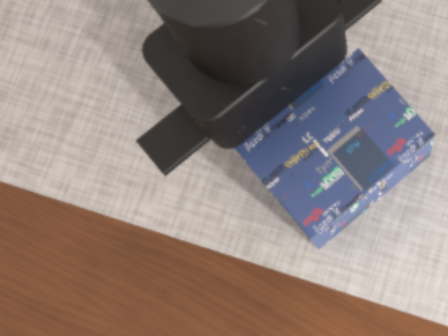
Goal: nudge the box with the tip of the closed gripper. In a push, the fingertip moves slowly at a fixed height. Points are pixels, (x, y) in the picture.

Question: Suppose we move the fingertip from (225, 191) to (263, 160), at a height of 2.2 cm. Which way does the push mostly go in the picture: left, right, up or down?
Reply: right

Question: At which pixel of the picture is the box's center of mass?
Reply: (338, 152)

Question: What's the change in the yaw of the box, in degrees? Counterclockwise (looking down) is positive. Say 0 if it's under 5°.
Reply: -11
